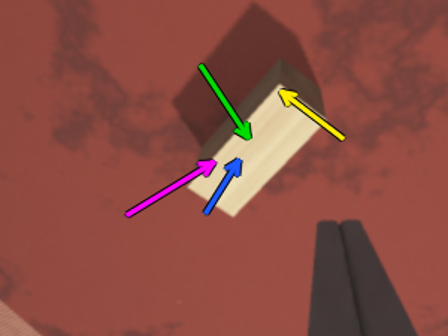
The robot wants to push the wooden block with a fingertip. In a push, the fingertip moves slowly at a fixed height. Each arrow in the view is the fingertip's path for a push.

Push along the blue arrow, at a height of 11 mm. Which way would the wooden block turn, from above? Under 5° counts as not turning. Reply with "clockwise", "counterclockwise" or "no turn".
no turn
